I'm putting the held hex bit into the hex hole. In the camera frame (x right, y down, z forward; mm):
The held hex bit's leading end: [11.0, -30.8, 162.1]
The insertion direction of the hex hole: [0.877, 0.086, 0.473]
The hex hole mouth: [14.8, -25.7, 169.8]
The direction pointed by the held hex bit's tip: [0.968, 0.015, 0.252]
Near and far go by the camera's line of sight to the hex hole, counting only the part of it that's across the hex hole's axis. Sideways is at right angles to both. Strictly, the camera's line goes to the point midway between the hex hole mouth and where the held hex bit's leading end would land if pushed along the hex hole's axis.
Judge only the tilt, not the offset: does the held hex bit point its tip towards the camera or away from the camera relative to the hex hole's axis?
Towards

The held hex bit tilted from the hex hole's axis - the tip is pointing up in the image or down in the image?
Up

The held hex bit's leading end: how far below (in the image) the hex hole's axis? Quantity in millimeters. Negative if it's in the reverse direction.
-6

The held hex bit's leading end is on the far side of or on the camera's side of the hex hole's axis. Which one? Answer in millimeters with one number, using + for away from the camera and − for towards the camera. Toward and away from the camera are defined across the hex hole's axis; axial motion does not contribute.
-4
